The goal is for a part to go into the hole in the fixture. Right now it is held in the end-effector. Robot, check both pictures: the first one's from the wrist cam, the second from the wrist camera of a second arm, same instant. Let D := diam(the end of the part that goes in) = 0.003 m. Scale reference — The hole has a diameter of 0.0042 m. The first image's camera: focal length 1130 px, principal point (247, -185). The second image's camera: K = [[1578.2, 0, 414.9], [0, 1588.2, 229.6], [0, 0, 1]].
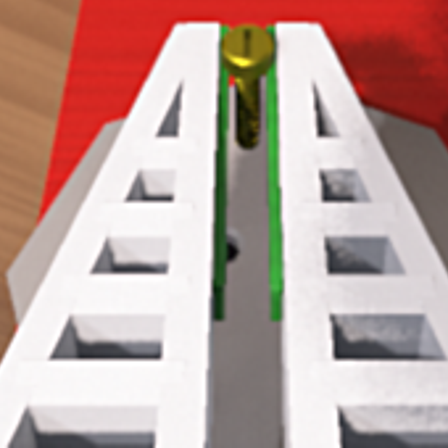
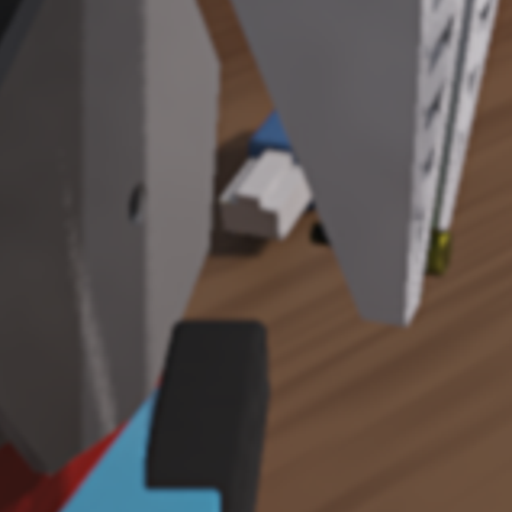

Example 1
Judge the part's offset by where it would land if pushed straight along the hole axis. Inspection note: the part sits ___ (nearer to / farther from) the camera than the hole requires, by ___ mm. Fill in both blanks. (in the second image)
Nearer to, 4 mm
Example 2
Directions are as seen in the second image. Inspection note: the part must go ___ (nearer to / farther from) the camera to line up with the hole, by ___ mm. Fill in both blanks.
Farther from, 4 mm
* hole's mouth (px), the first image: (224, 245)
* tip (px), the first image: (247, 140)
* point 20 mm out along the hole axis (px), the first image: (222, 148)
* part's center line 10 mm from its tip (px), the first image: (247, 83)
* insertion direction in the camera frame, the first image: [0.00, 0.81, 0.59]
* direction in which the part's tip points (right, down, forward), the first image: [0.00, 0.81, 0.59]
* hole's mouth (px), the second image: (138, 204)
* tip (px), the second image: (313, 232)
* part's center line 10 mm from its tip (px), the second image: (393, 245)
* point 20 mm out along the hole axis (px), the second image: (287, 228)
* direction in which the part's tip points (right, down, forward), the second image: [-0.96, -0.15, 0.25]
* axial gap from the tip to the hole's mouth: 25 mm
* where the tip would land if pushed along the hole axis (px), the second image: (125, 202)
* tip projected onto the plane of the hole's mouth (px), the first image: (247, 262)
